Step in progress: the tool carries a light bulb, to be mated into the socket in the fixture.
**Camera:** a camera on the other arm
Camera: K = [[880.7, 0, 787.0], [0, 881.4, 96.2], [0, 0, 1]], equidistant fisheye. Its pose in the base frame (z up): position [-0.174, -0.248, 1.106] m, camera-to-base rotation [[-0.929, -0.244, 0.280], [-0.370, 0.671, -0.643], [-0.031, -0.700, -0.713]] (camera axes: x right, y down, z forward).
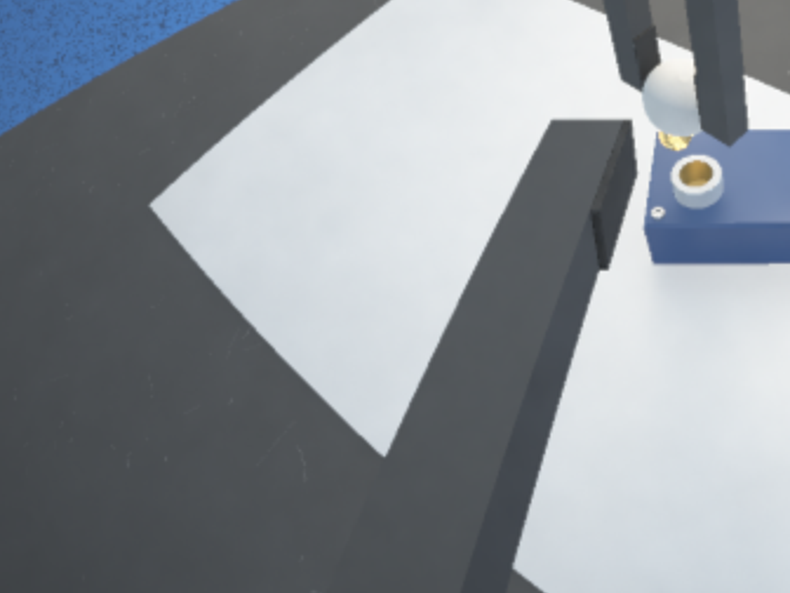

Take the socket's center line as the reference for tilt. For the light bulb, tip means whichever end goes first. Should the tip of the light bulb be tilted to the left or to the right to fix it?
The tip should be tilted to the right.
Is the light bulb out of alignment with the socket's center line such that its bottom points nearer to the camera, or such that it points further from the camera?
further
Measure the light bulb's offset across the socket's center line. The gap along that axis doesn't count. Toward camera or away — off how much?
5.8 mm away from the camera.
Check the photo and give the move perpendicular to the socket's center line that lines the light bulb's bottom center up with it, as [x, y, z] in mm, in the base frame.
[-7.6, 1.9, 0.0]
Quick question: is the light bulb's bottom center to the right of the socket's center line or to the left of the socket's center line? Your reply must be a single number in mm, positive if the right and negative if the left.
-5.2
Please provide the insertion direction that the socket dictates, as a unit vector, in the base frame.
[0.00, 0.00, -1.00]
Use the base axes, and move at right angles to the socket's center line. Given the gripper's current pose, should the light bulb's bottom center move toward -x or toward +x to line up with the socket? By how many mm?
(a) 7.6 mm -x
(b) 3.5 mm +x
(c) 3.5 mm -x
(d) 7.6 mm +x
a
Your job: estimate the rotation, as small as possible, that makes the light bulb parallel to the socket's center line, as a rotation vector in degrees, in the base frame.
[7, 16, 0]
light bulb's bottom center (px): [675, 136]
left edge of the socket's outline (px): [678, 176]
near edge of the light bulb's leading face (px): [676, 150]
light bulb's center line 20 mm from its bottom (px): [679, 108]
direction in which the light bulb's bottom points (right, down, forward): [-0.18, 0.52, 0.83]
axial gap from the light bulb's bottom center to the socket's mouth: 15.7 mm
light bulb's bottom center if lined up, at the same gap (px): [691, 146]
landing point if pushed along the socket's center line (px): [680, 164]
